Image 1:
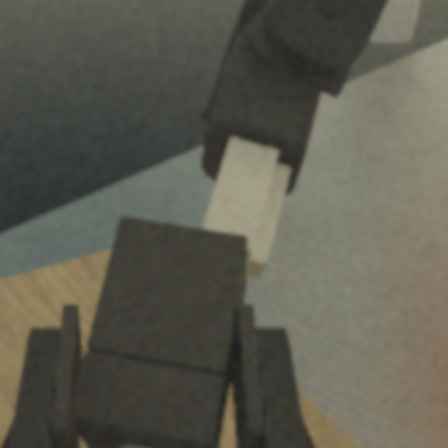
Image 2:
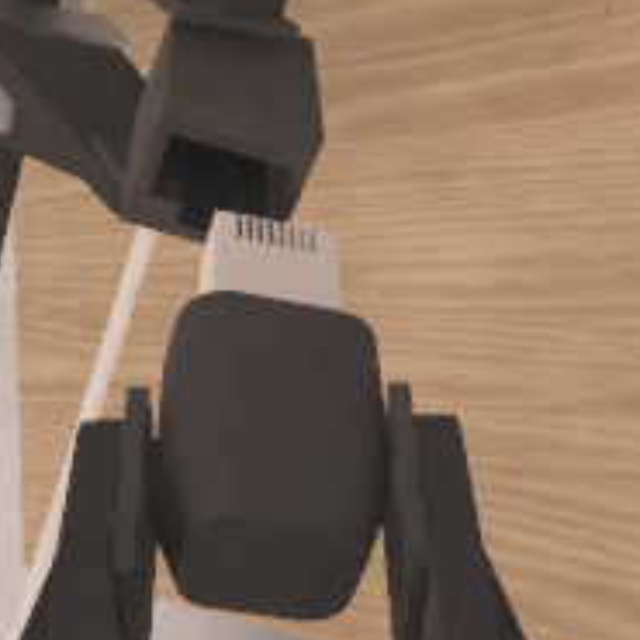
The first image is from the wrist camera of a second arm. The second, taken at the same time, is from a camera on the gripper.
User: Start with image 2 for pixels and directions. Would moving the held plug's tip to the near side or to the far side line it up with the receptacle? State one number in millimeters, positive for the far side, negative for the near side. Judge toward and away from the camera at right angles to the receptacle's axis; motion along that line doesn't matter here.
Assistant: -6
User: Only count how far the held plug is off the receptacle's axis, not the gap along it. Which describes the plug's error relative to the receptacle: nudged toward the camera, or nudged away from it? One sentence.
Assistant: It's nudged away from the camera.
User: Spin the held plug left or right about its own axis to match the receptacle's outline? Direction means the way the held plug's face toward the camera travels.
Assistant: right
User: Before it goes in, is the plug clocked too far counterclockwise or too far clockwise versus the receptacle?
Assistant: counterclockwise
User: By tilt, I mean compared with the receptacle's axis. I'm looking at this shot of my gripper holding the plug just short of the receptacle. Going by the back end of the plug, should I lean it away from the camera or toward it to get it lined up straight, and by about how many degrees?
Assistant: Toward the camera, 5°
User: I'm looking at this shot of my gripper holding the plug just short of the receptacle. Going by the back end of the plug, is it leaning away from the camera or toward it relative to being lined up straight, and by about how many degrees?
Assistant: Away from the camera, 5°
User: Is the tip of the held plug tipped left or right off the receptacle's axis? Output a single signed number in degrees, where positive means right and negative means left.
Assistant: 1
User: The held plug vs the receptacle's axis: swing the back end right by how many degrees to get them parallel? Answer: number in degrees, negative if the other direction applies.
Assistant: 1
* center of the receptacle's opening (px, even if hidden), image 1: x=186, y=252
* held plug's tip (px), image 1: x=222, y=260
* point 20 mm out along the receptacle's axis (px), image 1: x=215, y=117
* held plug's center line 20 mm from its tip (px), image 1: x=258, y=134
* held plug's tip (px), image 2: x=267, y=246
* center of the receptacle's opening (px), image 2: x=220, y=182
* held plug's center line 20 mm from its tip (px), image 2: x=269, y=397
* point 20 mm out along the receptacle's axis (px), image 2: x=217, y=307
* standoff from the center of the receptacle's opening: 2 mm
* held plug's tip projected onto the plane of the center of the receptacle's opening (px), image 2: x=267, y=232
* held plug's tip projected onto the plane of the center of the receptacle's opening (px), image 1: x=219, y=277
